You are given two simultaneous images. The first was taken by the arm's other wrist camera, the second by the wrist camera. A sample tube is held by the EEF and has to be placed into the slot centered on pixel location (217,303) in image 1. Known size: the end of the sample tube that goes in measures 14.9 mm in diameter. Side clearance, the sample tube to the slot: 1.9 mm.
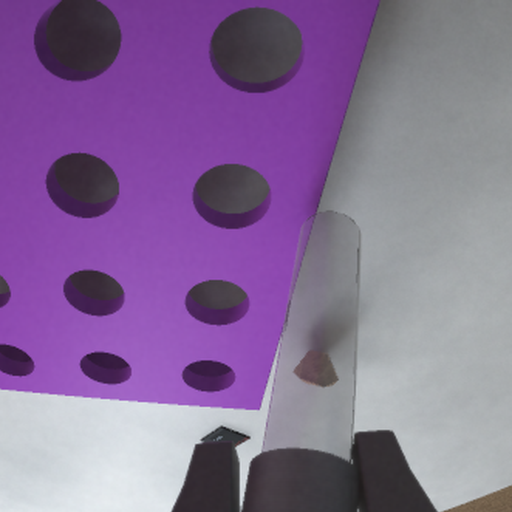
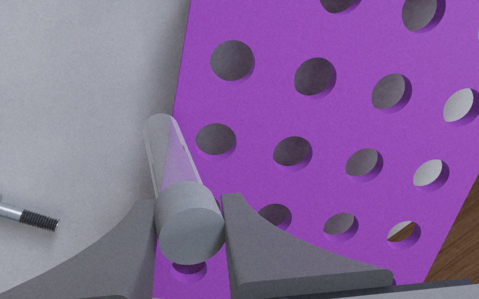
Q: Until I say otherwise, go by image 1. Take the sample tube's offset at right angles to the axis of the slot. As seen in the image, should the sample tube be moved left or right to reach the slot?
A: Left
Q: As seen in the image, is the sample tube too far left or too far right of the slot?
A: Too far right
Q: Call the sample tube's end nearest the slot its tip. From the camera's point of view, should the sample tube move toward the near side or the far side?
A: Toward the far side.
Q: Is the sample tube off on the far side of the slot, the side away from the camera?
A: No
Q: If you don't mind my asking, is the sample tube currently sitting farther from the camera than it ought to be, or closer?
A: closer
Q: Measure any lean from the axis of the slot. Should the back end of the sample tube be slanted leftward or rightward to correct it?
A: It should be slanted rightward.
